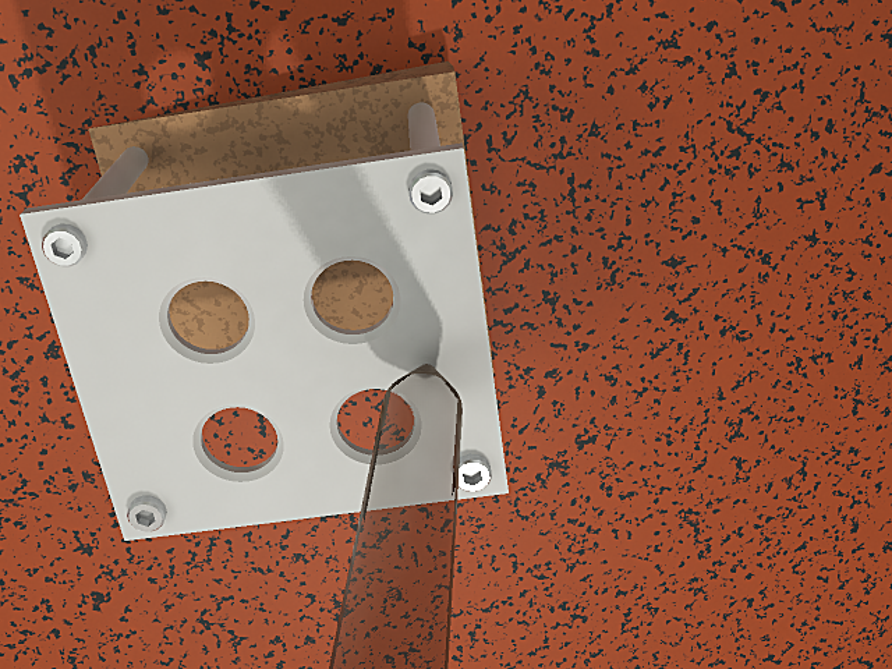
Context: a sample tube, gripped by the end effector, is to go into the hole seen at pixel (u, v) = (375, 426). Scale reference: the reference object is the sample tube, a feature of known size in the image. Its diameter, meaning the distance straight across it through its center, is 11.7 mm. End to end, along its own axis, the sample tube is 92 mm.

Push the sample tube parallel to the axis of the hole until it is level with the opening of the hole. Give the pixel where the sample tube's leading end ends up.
(426, 371)
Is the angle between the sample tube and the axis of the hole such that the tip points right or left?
Right
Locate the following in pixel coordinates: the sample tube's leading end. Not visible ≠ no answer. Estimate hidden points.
(427, 372)
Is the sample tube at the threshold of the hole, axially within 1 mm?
Yes
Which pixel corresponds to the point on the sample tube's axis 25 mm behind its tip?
(414, 467)
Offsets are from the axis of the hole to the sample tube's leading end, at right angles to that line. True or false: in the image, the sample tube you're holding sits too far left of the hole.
False
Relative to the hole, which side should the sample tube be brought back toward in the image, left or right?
Left
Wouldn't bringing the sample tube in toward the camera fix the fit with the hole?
No
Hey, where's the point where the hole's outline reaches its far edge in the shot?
(376, 459)
